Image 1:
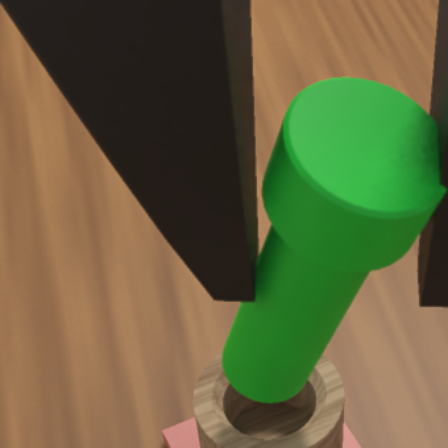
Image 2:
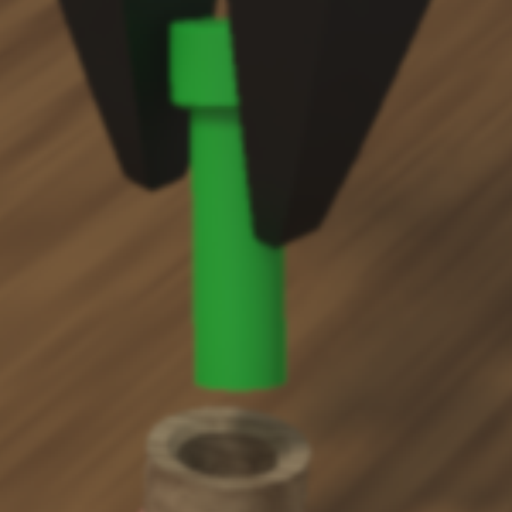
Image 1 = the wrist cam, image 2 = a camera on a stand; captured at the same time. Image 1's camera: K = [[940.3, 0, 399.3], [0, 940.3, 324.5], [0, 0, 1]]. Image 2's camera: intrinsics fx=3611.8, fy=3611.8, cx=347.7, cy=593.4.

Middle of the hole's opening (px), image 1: (269, 394)
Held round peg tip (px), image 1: (266, 362)
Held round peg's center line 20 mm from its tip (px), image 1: (299, 291)
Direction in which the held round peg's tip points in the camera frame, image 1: [-0.33, 0.48, 0.81]
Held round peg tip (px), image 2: (240, 382)
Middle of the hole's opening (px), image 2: (228, 447)
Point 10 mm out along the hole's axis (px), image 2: (232, 384)
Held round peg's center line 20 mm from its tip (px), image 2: (238, 239)
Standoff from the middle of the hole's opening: 10 mm
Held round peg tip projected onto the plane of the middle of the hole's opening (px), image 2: (236, 443)
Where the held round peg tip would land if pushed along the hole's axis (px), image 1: (268, 403)

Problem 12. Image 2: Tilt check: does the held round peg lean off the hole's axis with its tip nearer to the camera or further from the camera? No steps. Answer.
Nearer

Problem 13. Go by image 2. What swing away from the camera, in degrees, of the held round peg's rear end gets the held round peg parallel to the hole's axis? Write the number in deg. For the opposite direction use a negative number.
-18

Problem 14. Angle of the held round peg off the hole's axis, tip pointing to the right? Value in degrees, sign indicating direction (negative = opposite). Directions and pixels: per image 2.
4

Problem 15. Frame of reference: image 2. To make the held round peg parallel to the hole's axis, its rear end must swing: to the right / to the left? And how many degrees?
4 deg right

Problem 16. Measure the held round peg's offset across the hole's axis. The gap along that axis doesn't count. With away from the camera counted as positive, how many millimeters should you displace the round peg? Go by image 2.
-1 mm

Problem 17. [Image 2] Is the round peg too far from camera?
Yes
